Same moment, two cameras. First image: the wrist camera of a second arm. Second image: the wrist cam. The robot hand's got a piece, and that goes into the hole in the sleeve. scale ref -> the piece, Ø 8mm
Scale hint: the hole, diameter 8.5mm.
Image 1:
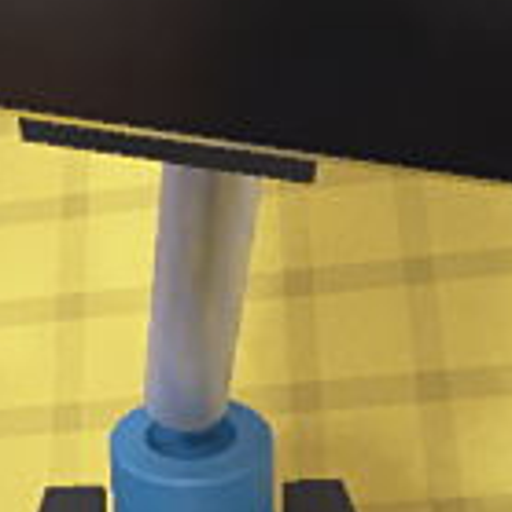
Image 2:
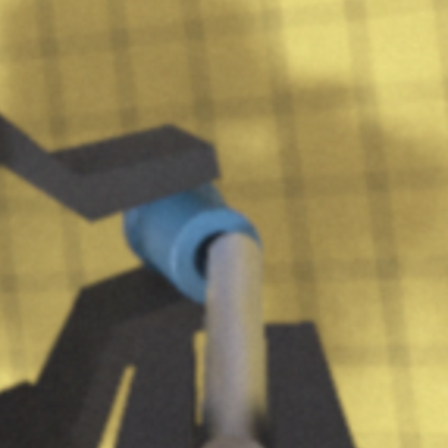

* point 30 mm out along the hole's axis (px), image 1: [179, 128]
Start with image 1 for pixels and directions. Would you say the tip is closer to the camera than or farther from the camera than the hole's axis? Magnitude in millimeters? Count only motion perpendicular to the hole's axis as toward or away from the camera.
1.8 mm farther
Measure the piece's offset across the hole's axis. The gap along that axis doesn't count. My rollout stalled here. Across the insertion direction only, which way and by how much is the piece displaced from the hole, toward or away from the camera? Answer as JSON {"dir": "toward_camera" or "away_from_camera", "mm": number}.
{"dir": "away_from_camera", "mm": 1.8}
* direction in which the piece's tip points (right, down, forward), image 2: [0.04, -0.28, 0.96]
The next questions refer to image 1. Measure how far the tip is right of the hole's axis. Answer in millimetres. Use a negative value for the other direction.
-0.4
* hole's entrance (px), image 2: [218, 256]
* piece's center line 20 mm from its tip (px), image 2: [234, 328]
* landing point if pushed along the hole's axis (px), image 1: [186, 424]
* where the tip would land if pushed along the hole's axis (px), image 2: [227, 251]
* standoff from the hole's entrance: 3.1 mm
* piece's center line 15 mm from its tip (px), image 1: [198, 290]
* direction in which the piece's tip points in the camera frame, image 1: [-0.06, 0.76, 0.65]
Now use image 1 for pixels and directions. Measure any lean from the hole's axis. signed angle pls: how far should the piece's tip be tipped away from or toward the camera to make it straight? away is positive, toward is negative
-24°
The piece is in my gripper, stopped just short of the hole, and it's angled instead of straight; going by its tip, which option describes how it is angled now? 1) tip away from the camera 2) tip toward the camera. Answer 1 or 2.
1
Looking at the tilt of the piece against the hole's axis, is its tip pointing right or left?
left
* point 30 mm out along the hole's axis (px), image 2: [301, 325]
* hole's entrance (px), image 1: [191, 434]
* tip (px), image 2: [235, 256]
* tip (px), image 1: [185, 395]
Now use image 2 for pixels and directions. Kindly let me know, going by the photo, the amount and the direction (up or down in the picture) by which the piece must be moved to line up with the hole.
Down, 0.8 mm
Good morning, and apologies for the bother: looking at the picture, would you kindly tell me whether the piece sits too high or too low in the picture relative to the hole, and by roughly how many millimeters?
Too high, by 0.8 mm
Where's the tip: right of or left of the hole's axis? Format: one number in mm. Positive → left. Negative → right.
-1.6
